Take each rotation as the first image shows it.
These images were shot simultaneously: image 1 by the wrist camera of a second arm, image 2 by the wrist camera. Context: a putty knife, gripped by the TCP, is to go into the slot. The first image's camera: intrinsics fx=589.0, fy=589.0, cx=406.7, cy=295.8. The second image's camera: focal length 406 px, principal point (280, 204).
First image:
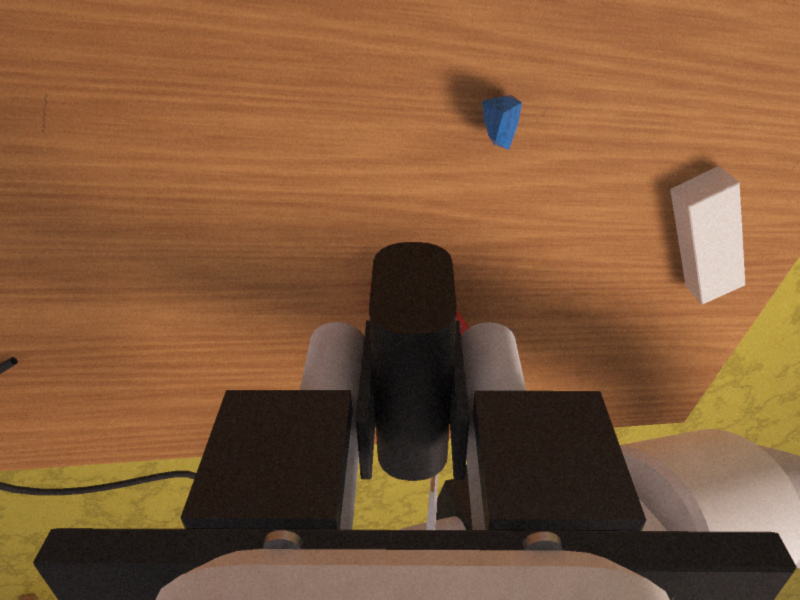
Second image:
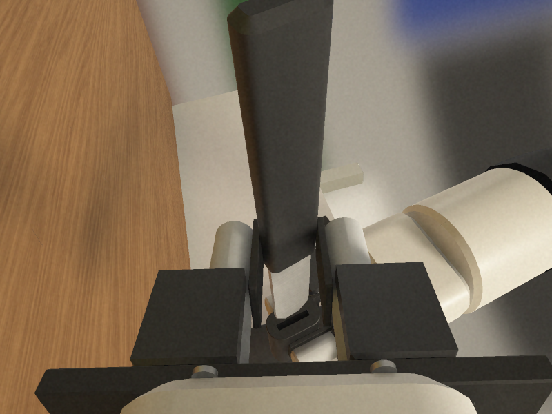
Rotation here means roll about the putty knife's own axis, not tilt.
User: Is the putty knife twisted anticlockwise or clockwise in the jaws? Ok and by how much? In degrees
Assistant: Clockwise, 30.7°
